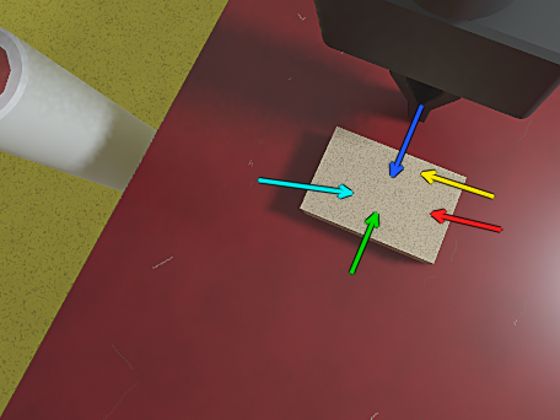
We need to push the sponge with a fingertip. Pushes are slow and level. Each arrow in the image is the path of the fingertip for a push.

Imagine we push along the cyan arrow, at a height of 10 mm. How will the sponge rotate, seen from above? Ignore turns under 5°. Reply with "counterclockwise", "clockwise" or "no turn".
no turn
